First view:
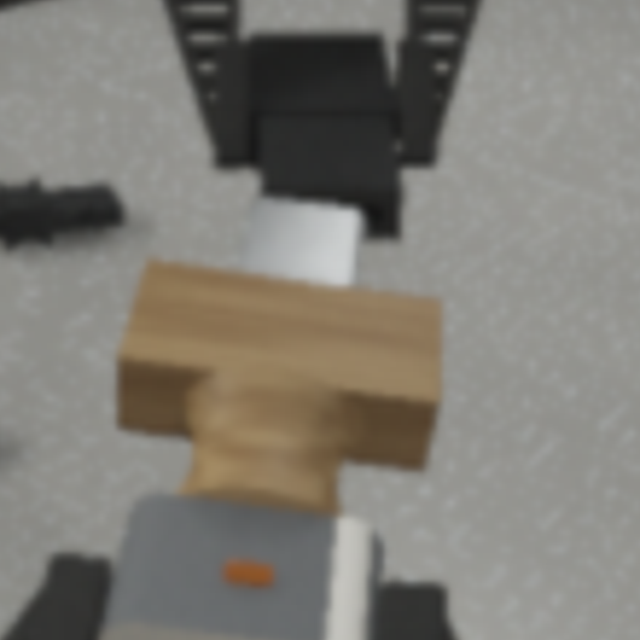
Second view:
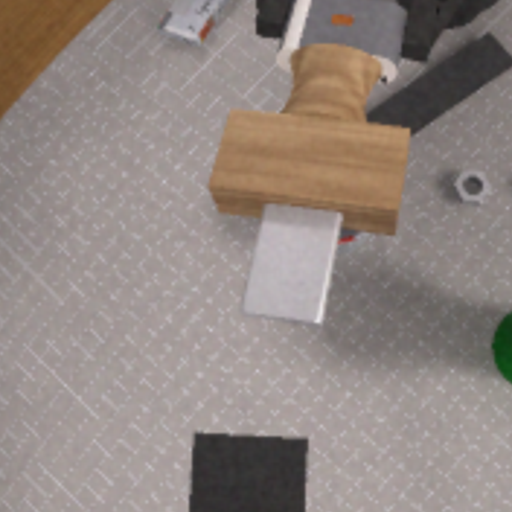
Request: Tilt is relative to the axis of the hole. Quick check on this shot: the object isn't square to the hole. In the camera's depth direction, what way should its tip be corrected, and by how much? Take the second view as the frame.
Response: Away from the camera, 2°
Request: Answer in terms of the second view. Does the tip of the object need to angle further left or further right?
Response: Further right
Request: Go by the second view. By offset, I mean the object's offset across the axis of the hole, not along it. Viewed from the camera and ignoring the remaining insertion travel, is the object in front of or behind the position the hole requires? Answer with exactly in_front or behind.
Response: in_front
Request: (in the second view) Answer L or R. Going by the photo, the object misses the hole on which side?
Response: R
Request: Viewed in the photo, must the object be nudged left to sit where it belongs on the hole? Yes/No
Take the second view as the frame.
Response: Yes
